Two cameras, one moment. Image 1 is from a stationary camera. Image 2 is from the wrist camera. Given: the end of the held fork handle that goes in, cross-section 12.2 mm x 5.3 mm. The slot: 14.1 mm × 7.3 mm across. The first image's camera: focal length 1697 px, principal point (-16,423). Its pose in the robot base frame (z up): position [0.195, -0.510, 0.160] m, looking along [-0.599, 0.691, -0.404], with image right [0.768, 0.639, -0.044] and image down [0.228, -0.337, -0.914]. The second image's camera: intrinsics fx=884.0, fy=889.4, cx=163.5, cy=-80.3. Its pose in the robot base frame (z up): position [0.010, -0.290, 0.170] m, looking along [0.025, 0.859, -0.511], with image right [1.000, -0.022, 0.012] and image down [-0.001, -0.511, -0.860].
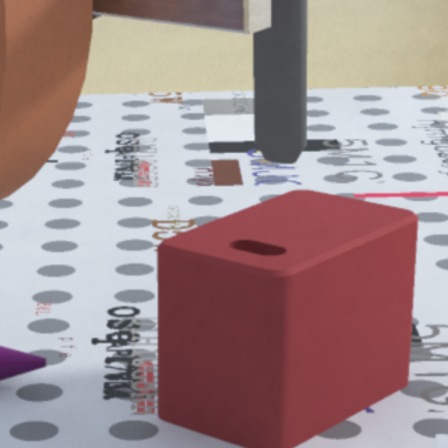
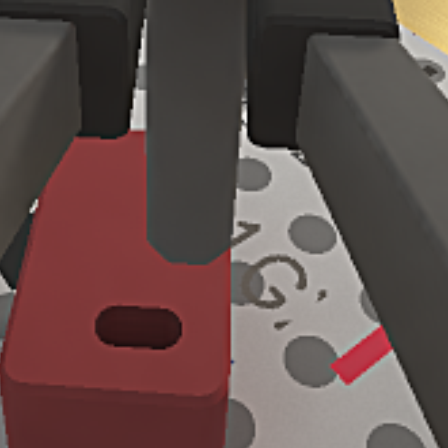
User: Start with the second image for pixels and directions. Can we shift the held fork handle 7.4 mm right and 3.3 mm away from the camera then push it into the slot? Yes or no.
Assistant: No. That move goes the wrong way. Tilt the held fork handle's top 3° away from the camera, pivoting on its bottom. Move the held fork handle 7.4 mm left and 3.3 mm away from the camera. Then push it straight in.
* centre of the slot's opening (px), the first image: (257,247)
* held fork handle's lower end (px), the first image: (280,160)
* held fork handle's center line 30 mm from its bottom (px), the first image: (279,17)
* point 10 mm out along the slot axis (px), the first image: (258,203)
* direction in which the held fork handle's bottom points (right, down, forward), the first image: [0.08, 0.90, 0.44]
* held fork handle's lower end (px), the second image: (188,254)
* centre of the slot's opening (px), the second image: (138,326)
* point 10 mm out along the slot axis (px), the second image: (138,285)
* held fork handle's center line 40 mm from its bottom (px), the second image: (196,42)
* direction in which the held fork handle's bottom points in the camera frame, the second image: [-0.01, 0.83, 0.55]
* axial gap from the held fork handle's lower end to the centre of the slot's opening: 21.5 mm
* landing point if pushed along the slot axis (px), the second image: (185,346)
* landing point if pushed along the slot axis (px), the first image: (277,257)

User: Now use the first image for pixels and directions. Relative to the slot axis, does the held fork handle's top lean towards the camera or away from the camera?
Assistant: towards
